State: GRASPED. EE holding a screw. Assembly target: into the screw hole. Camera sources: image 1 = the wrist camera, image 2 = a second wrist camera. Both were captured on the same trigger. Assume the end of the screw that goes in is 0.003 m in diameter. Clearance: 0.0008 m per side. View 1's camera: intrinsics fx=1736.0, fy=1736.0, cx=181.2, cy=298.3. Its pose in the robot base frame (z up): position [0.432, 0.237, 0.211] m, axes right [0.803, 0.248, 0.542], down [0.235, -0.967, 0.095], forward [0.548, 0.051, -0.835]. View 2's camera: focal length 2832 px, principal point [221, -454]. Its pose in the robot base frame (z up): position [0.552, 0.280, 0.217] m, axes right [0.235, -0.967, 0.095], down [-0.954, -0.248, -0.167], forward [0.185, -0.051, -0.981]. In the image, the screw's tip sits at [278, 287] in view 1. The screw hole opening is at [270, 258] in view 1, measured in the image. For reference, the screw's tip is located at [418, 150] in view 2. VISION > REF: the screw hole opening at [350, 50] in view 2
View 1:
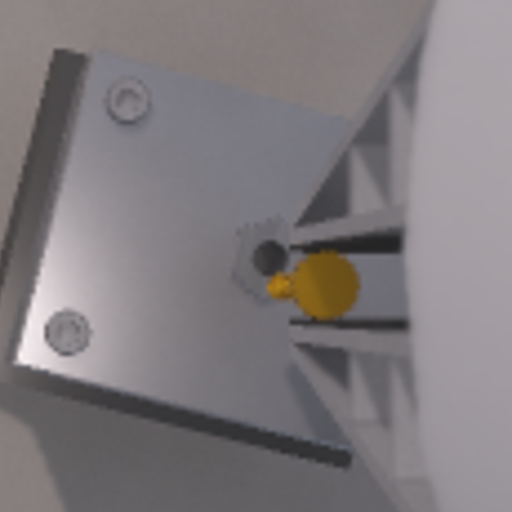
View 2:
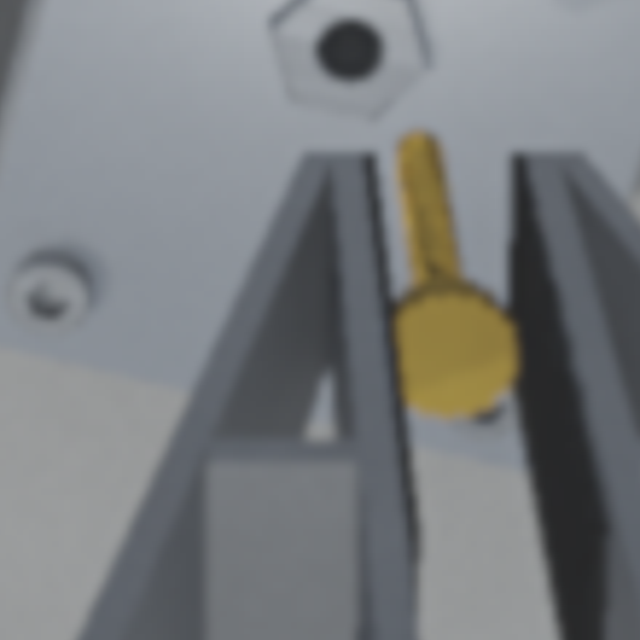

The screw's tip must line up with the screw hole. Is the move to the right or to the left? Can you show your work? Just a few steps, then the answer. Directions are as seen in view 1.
Tip at [278, 287], screw hole at [270, 258]
Gap along the axis ≈ 11.1 mm
Pushed straight in, it lands at [261, 289]
Its miss has a component of 9.2 px to the left
Scale that way ≈ 8.01 px/mm
Offset = 9.2 / 8.01 = 1.1 mm
So: Right

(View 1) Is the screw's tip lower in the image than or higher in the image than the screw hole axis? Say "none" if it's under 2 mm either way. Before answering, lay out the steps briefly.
Tip at [278, 287], screw hole at [270, 258]
Gap along the axis ≈ 11.1 mm
Pushed straight in, it lands at [261, 289]
Its miss has a component of 30.5 px toward the bottom of the picture
Scale that way ≈ 8.14 px/mm
Offset = 30.5 / 8.14 = 3.7 mm
So: Lower

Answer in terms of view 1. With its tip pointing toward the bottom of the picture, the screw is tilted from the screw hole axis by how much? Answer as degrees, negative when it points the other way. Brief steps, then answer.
Tip at [278, 287]
20 mm back along its center line: [319, 285]
If it were straight, that would be at [316, 282]
The difference has a component of 3.1 px toward the bottom of the picture
At about 9.53 px/mm, that's 3.1 / 9.53 = 0.3 mm
Its back end leans asin(0.3 / 20) = 1° that way, so its tip points toward the top of the picture
So: -1

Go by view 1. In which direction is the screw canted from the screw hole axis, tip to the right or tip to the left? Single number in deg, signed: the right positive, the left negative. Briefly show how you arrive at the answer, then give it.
Tip at [278, 287]
20 mm back along its center line: [319, 285]
If it were straight, that would be at [316, 282]
The difference has a component of 3.3 px to the right
At about 9.33 px/mm, that's 3.3 / 9.33 = 0.4 mm
Its back end leans asin(0.4 / 20) = 1° that way, so its tip points to the left
So: -1

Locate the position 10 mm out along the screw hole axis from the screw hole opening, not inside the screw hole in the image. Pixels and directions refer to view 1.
[286, 255]

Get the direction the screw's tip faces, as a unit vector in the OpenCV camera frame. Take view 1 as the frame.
[-0.16, 0.00, 0.99]

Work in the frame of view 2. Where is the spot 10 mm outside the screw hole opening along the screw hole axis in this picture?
[354, 123]

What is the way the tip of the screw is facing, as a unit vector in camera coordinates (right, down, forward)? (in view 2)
[0.00, -0.25, 0.97]

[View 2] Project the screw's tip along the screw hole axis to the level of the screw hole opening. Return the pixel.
[409, 67]
